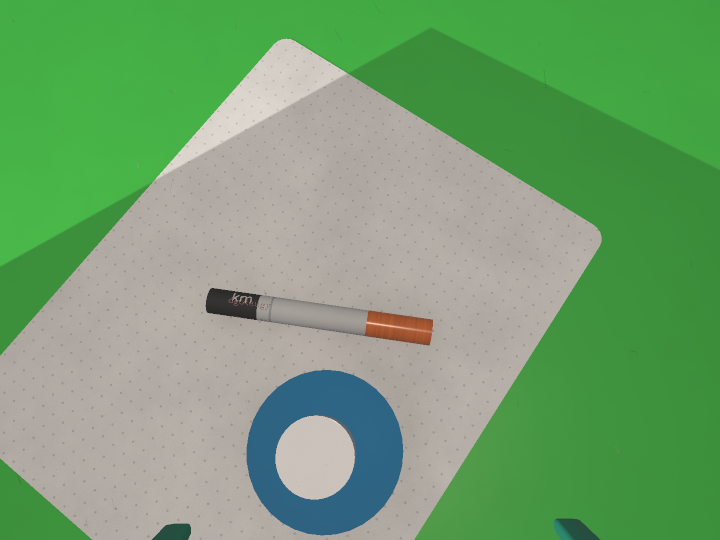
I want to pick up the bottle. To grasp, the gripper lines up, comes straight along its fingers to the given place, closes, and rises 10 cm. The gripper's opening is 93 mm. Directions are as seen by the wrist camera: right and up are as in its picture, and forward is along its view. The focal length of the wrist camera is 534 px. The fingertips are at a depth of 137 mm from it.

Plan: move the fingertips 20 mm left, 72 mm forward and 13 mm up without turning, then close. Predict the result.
It slips out as the fingers close.
